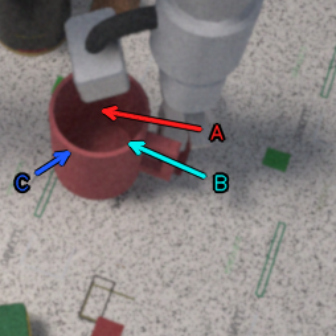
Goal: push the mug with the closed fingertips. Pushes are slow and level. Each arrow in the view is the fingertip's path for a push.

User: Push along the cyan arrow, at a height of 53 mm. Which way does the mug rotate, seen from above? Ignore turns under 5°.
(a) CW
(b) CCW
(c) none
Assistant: c
